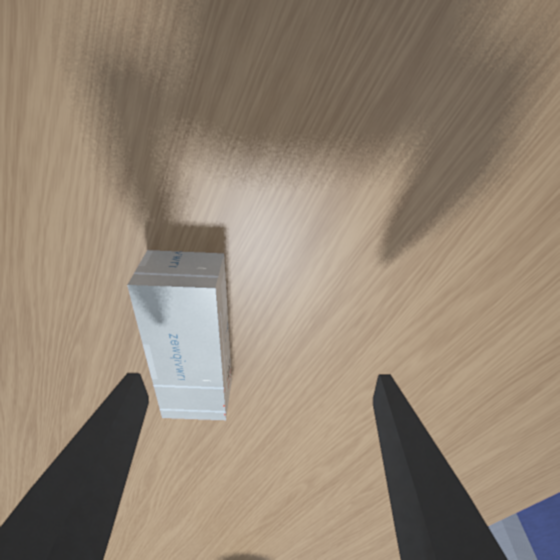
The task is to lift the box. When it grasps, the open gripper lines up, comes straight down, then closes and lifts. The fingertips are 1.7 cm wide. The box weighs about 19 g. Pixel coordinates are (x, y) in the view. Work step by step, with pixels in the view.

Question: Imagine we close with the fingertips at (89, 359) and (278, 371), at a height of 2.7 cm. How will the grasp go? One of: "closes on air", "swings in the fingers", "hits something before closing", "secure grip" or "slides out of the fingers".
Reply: Way in: clear.
Between the pads: nothing. They close 0.2 cm short of it.
Answer: closes on air
